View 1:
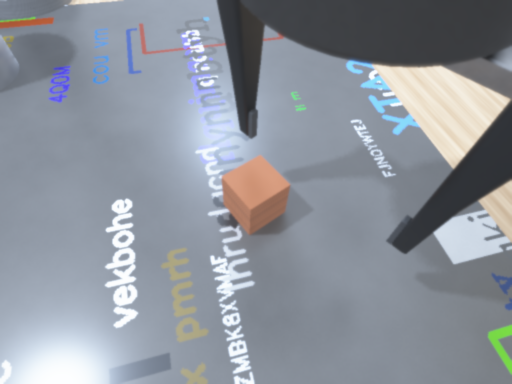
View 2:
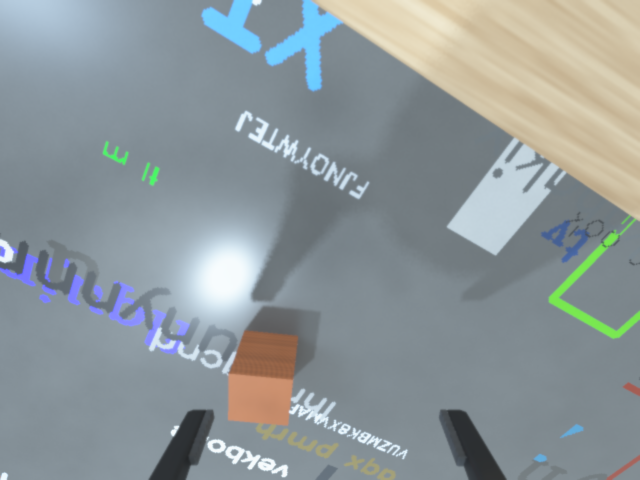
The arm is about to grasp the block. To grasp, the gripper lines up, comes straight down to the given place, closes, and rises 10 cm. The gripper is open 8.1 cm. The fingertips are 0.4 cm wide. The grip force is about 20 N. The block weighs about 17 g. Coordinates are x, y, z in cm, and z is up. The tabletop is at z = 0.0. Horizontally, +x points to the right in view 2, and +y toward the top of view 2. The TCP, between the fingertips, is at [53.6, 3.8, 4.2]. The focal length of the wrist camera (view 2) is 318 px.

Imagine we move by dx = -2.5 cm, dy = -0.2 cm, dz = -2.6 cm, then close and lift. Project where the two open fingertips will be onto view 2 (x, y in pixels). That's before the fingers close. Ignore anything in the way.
[177, 364] and [361, 363]

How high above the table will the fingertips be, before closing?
1.6 cm

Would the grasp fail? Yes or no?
No

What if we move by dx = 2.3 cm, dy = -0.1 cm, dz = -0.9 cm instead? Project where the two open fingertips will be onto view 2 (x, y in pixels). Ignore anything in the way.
[281, 395] and [492, 395]
